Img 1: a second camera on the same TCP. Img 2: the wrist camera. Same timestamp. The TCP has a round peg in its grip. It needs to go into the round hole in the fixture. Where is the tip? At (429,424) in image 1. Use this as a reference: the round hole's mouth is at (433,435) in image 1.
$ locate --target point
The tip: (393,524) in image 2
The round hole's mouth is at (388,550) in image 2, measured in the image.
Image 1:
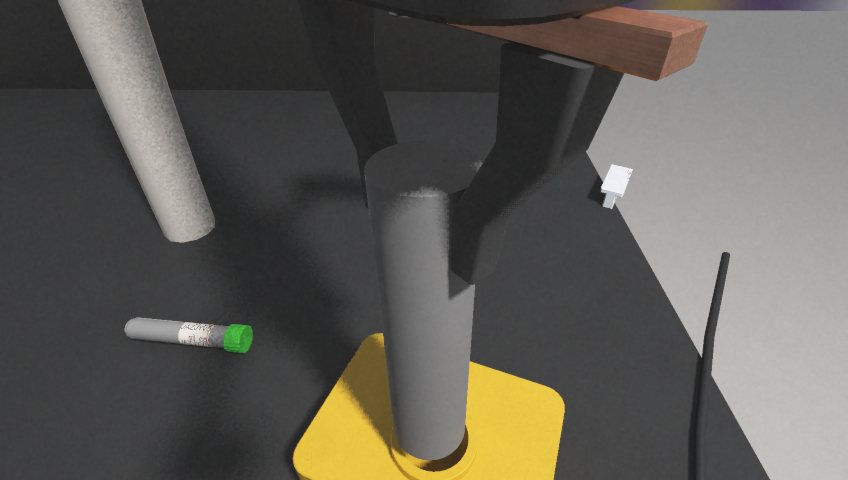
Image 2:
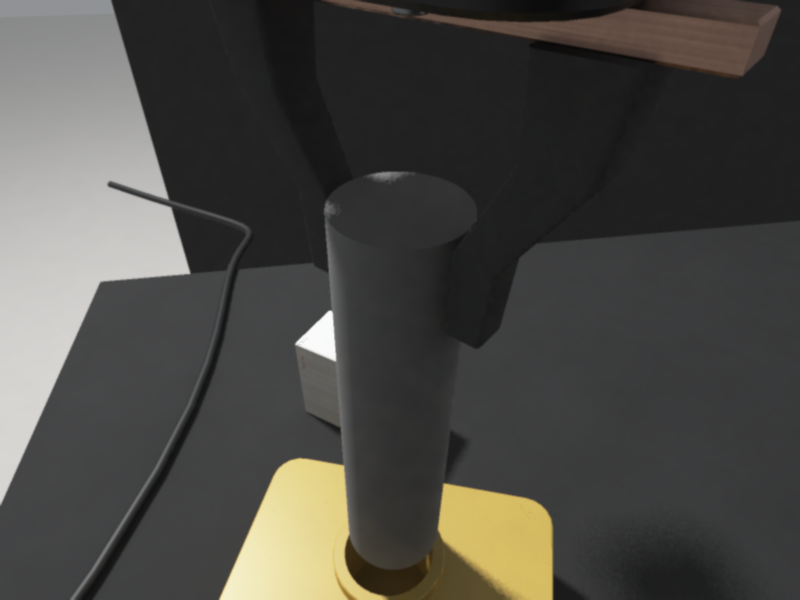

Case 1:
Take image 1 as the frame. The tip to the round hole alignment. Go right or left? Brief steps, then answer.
Tip at (429,424), round hole at (433,435)
Gap along the axis ≈ 13.4 mm
Pushed straight in, it lands at (429,439)
Its miss has a component of 4.6 px left
Scale that way ≈ 2.2 px/mm
Offset = 4.6 / 2.2 = 2.1 mm
Answer: Right
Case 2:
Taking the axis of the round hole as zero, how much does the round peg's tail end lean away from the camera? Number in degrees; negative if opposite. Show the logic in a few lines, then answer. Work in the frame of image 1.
Tip at (429,424)
50 mm back along its center line: (427,350)
If it were straight, that would be at (430,353)
The difference has a component of 2.2 px farther from the camera
At about 2.26 px/mm, that's 2.2 / 2.26 = 1.0 mm
Its tail end leans asin(1.0 / 50) = 1° that way, so its tip points closer to the camera
Answer: 1
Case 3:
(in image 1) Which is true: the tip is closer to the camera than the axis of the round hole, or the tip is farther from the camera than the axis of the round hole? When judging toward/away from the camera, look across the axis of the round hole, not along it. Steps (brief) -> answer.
Image 1: tip at (429,424), round hole at (433,435)
Image 2: tip at (393,524), round hole at (388,550)
Let g be the gap along the axis, d the offset away from image 1's camera, and s the offset to the right in image 1
s ≈ -2.1 mm
In image 1 it looks 4.4 mm out along the axis: 0.46 g + 0.89 d + 0.01 s = 4.4
In image 2 it looks 8.0 mm out along the axis: 0.46 g - 0.88 d - 0.09 s = 8.0
Solving: g = 13.3 mm, d = -1.9 mm
Answer: Closer
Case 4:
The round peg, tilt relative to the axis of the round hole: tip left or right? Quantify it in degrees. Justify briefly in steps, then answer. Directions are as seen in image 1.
Tip at (429,424)
50 mm back along its center line: (427,350)
If it were straight, that would be at (430,353)
The difference has a component of 2.6 px left
At about 2.74 px/mm, that's 2.6 / 2.74 = 0.9 mm
Its tail end leans asin(0.9 / 50) = 1° that way, so its tip points right
Answer: Right, 1 deg
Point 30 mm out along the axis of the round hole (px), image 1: (434,399)
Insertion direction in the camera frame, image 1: [0.00, 0.78, 0.62]
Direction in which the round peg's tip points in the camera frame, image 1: [0.02, 0.79, 0.61]
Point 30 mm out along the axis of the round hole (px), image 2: (387,503)
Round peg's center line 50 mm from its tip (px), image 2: (395,435)
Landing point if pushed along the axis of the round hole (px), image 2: (393,544)
